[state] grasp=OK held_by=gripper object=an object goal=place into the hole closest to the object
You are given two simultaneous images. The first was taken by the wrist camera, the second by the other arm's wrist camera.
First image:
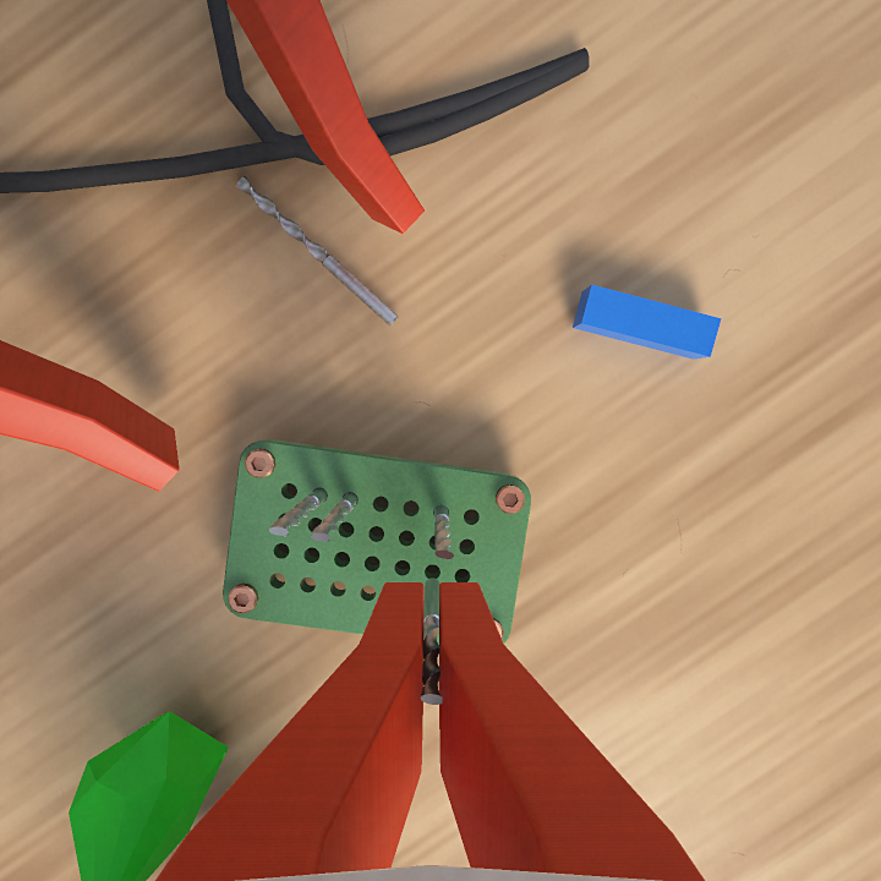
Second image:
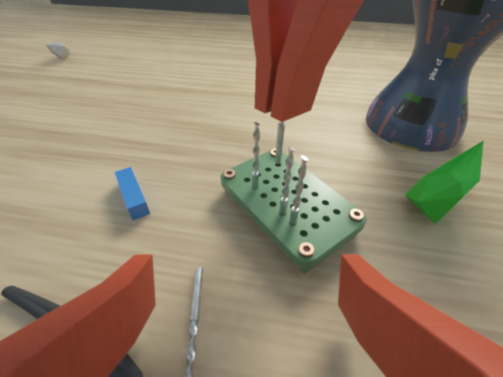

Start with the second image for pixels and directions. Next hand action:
It's lined up and straight, so push it straight in.
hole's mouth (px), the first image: (432, 572)
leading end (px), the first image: (432, 585)
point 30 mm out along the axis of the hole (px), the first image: (432, 616)
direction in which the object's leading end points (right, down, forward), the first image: [-0.01, -0.07, 1.00]
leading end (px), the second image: (277, 162)
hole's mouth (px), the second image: (276, 176)
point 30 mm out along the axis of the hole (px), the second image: (281, 130)
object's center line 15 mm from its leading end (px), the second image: (280, 138)
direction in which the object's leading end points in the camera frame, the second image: [-0.01, 0.71, 0.70]
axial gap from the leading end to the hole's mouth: 10 mm
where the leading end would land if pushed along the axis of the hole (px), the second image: (276, 176)
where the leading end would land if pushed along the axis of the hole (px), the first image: (432, 571)
